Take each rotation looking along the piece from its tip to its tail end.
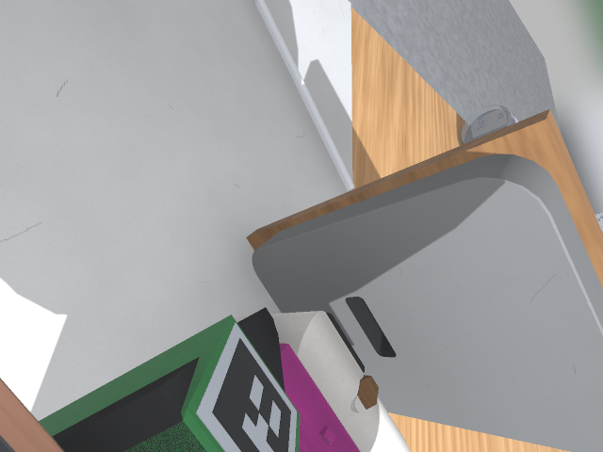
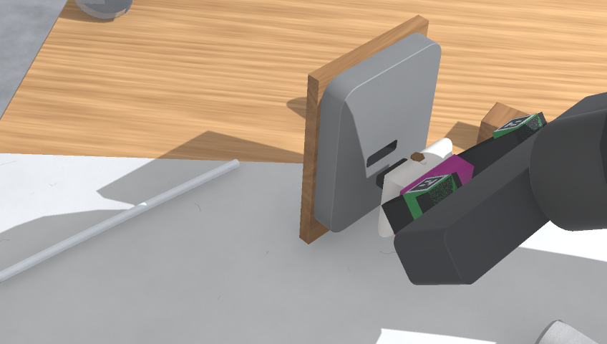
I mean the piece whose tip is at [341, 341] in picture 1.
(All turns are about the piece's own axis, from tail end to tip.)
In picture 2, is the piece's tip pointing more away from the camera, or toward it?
away
